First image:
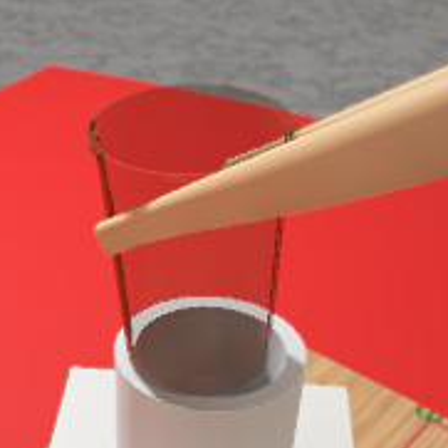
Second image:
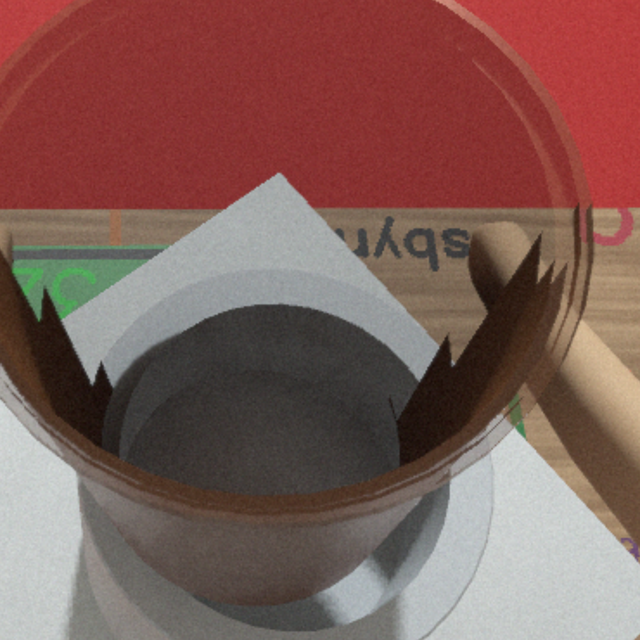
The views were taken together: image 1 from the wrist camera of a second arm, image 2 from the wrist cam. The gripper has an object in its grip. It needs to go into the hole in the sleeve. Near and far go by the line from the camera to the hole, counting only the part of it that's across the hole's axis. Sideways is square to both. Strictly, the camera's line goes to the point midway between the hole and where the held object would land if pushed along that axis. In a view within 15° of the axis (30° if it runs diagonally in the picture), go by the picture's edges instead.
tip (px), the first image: x=198, y=347
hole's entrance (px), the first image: x=211, y=348
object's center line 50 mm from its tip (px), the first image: x=194, y=205
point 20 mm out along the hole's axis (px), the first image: x=215, y=294
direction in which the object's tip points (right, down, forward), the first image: [0.08, 0.74, 0.66]
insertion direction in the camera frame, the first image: [0.01, 0.79, 0.61]
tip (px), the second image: x=248, y=444
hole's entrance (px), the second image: x=284, y=456
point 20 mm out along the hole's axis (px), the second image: x=305, y=415
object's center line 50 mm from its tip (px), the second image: x=253, y=308
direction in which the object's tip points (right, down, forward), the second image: [0.09, 0.47, 0.88]
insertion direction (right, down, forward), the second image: [0.00, 0.47, 0.88]
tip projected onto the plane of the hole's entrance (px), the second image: x=246, y=450
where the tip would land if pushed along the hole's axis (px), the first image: x=198, y=355
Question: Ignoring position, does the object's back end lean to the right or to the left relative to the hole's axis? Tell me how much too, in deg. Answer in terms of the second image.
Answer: left, 5°
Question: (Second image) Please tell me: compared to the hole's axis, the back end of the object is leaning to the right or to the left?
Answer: left
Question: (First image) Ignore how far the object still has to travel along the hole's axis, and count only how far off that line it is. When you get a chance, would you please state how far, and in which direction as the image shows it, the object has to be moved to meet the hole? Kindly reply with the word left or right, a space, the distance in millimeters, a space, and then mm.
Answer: right 4 mm
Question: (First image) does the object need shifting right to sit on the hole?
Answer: yes
